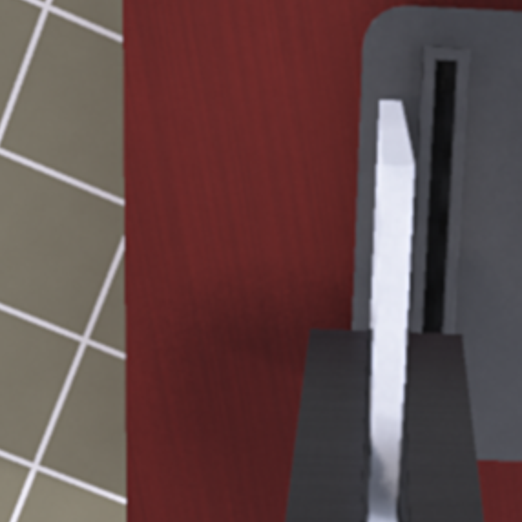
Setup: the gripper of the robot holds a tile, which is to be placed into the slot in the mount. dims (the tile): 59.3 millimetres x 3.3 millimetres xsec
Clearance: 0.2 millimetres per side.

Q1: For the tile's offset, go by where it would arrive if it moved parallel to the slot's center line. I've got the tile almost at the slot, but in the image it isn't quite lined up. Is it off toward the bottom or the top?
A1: bottom
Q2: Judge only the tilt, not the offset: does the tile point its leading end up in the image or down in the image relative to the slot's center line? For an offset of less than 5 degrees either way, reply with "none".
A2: none
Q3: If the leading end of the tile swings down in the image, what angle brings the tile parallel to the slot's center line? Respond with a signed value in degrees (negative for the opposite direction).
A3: 3
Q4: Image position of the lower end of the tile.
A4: (382, 280)
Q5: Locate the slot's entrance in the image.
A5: (437, 237)
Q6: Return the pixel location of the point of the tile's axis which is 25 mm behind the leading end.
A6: (383, 325)
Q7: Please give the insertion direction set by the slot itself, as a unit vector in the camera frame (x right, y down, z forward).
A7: [-0.03, -0.21, 0.98]
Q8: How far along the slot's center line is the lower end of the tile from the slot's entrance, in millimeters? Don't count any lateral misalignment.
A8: Hard to tell when looking along the axis: roughly 0 to 15 mm. A look from the side would settle it.
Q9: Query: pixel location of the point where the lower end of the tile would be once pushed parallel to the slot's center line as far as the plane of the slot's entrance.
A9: (382, 271)
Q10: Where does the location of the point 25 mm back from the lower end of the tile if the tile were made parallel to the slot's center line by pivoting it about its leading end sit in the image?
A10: (383, 317)
